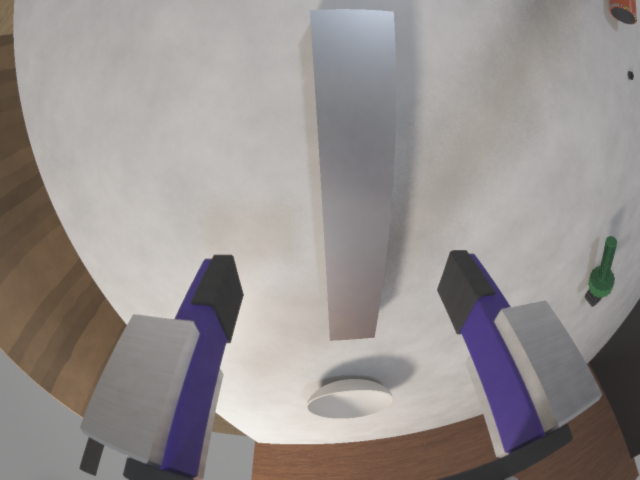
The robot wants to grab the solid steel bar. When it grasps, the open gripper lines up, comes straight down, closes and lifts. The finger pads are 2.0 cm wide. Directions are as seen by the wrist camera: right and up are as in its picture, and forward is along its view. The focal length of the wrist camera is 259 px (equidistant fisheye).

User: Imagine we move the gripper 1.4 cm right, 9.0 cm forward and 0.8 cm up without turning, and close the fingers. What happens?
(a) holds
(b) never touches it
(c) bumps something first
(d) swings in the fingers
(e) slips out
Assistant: d

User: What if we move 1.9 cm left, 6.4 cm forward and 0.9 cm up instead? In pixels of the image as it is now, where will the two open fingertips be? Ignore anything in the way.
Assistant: (241, 248) and (372, 246)

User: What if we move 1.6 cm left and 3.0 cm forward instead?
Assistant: (228, 267) and (390, 265)

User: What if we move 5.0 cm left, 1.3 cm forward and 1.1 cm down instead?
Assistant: (160, 289) and (327, 294)

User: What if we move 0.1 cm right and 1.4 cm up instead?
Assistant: (240, 243) and (444, 240)

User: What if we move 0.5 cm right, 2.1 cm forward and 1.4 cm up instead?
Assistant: (261, 242) and (433, 240)

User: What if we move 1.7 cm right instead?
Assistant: (279, 277) and (474, 269)

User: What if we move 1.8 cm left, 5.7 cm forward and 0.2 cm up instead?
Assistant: (239, 260) and (375, 259)

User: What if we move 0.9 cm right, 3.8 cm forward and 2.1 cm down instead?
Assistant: (276, 304) and (425, 299)
